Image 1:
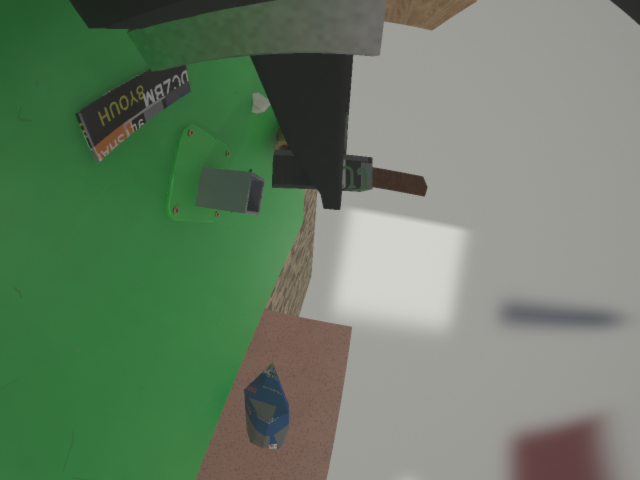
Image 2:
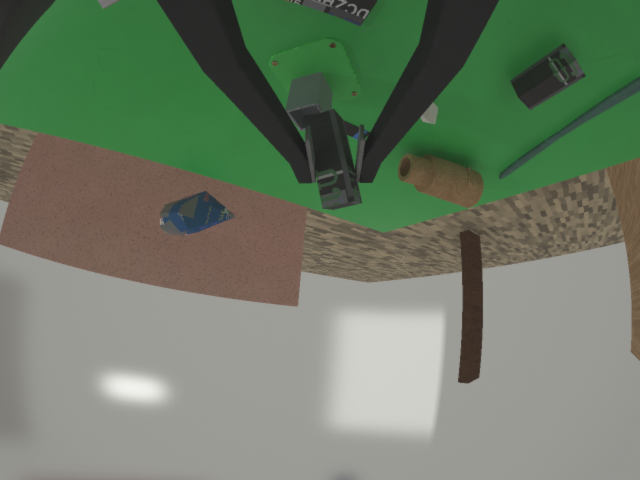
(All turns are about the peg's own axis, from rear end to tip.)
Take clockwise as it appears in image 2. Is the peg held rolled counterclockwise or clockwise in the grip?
Counterclockwise
